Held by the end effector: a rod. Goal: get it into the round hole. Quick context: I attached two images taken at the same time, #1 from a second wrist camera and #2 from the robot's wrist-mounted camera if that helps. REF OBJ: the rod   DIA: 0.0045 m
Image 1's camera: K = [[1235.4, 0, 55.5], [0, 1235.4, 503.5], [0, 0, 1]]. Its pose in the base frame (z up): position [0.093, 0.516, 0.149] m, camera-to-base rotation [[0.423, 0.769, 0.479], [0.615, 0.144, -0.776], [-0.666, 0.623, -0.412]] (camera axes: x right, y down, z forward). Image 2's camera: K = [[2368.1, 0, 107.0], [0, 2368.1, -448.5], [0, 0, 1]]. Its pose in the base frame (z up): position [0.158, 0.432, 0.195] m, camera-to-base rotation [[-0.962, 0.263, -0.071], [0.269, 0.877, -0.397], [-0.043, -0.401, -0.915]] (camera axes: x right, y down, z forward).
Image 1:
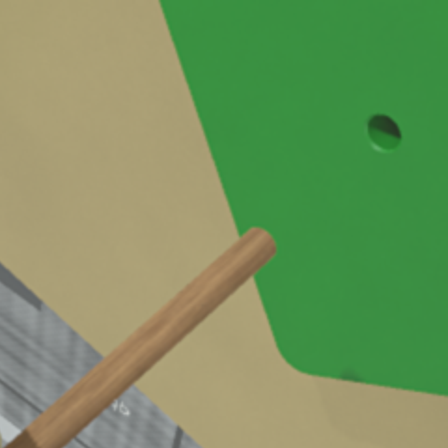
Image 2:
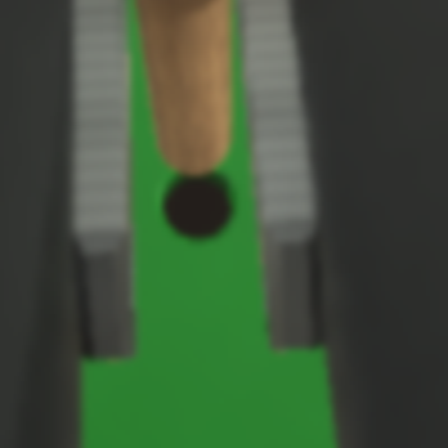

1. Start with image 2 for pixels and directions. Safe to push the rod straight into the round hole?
Yes. It's lined up and straight, so slide it straight in.
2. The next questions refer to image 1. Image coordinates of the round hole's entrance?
[382, 133]
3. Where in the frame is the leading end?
[261, 243]
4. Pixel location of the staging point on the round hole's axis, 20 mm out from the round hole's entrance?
[295, 211]
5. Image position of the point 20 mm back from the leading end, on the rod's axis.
[160, 334]
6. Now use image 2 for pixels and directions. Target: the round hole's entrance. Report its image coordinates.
[197, 201]
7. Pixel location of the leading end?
[193, 136]
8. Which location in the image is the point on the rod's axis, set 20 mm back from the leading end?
[187, 69]
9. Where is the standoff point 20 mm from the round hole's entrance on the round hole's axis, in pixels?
[194, 155]
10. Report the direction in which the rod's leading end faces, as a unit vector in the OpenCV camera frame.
[0.05, 0.41, 0.91]
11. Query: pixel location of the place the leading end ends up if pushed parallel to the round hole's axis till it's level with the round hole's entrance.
[196, 203]
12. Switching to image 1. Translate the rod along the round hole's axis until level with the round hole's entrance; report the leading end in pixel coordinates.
[383, 133]
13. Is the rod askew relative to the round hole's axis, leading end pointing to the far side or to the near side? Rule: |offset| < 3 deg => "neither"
neither
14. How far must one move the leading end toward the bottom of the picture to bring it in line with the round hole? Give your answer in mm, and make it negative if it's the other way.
-0.1
